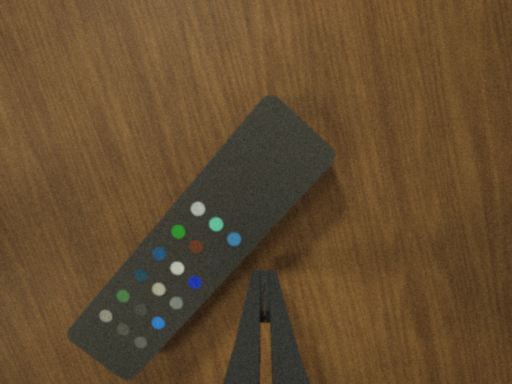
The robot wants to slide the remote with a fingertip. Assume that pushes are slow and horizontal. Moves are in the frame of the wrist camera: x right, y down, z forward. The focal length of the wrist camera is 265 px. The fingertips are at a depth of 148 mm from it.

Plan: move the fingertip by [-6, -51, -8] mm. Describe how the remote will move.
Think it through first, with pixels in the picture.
The push goes from [264, 275] to [252, 184].
In the picture, it goes mostly up.
The center of mass is at [196, 245].
The push's line passes right of the center of mass.
Pushing up, right of the center of mass, turns it counterclockwise.
Answer: It slides, and turns counterclockwise by about 15° (seen from above).
